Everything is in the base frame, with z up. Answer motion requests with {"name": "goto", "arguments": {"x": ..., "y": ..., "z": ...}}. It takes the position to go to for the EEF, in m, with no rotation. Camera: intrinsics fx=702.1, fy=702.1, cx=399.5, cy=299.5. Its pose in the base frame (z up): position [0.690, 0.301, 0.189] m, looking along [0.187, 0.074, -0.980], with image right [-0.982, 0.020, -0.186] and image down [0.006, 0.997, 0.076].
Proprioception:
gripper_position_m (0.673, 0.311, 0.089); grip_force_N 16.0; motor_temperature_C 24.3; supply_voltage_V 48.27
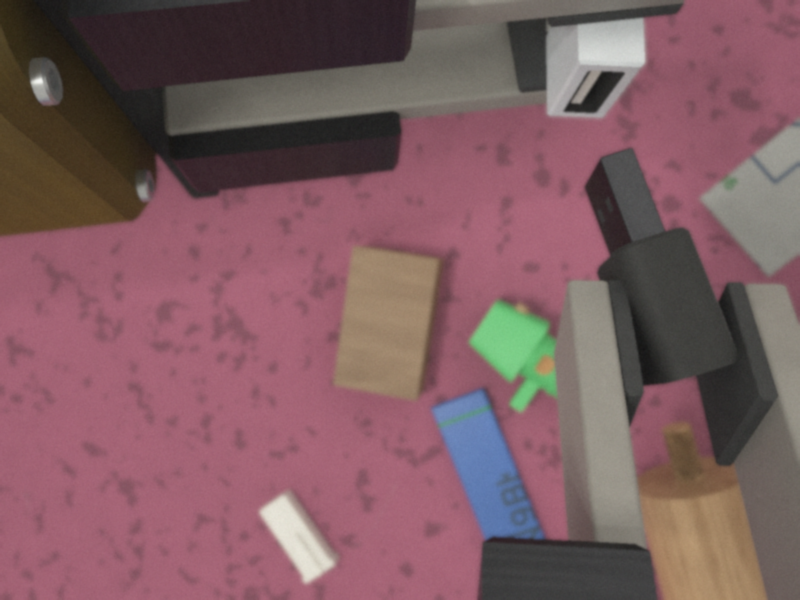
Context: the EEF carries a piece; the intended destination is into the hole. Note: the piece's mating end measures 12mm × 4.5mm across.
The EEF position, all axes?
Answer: (0.673, 0.311, 0.089)
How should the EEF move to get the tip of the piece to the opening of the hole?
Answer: {"name": "goto", "arguments": {"x": 0.675, "y": 0.301, "z": 0.087}}
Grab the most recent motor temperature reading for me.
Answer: 24.3 C
